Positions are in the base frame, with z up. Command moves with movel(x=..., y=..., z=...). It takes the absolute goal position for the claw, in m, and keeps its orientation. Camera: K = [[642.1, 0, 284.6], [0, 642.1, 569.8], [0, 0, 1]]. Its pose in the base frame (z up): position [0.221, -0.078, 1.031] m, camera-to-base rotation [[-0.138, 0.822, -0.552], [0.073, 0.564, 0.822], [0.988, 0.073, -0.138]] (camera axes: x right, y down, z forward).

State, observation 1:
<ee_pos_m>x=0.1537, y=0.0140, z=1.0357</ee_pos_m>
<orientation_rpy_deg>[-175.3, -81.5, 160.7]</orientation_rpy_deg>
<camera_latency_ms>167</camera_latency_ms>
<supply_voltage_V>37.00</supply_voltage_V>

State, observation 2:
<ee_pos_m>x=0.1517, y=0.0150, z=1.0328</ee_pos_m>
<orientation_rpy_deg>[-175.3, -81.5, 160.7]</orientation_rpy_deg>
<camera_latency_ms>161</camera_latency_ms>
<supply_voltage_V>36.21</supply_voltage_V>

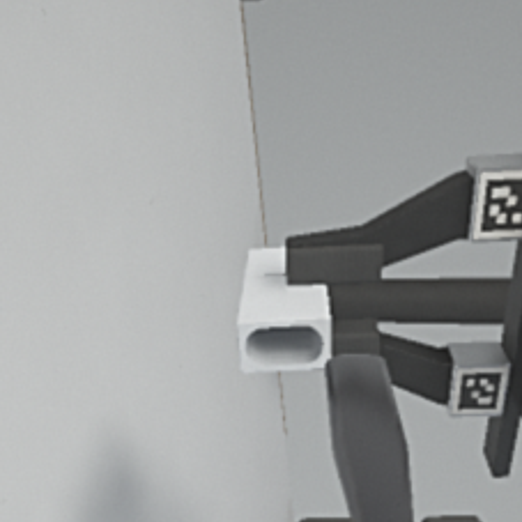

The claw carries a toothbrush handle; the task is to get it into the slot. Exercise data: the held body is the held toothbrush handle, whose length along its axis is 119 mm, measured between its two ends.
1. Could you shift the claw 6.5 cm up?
movel(x=0.1517, y=0.0150, z=1.0978)
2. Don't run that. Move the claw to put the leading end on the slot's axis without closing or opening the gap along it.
movel(x=0.1532, y=0.0099, z=1.0146)
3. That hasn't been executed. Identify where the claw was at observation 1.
x=0.1537, y=0.0140, z=1.0357
